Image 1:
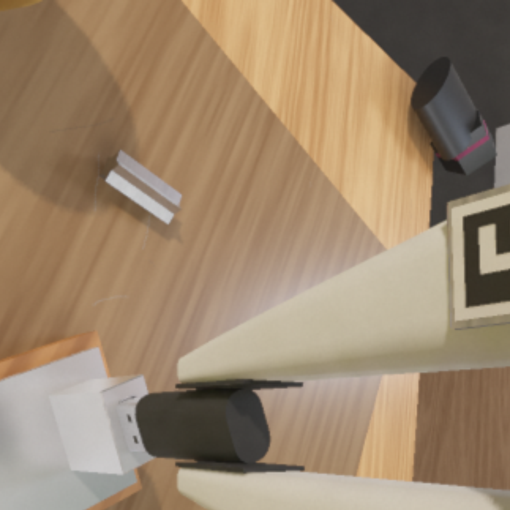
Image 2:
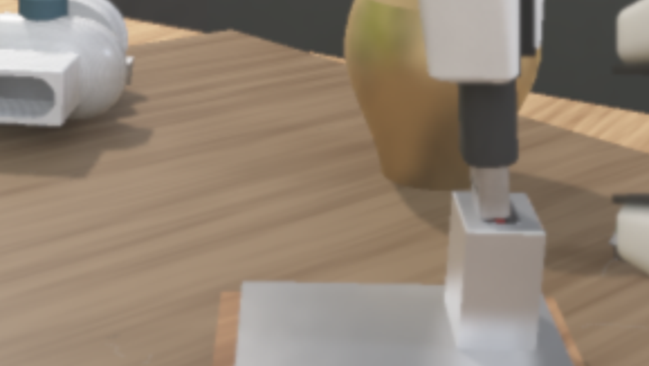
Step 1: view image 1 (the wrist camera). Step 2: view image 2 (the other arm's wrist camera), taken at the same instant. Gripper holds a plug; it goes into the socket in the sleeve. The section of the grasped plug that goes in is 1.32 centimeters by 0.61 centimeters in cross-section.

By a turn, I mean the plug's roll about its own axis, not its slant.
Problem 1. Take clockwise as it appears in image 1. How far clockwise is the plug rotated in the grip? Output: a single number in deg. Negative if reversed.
-20
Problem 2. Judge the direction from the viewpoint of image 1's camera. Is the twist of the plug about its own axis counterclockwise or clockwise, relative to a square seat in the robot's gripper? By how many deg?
Counterclockwise, 20°
